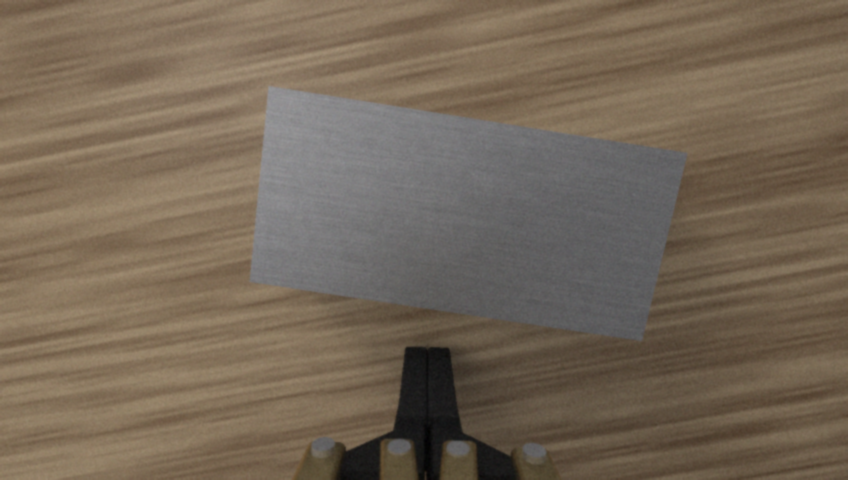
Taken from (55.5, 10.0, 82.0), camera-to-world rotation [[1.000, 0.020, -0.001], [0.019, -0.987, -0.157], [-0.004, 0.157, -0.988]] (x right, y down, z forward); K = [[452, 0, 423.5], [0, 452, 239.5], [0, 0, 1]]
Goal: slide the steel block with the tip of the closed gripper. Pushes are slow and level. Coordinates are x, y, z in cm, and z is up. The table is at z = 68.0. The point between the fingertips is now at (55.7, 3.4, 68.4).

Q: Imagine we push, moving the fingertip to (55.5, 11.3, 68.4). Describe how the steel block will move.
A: It slides, and turns clockwise by about 30° (seen from above).

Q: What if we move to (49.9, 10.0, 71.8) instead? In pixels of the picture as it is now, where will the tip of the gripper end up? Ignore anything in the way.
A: (175, 163)

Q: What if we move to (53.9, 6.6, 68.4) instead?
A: (372, 279)
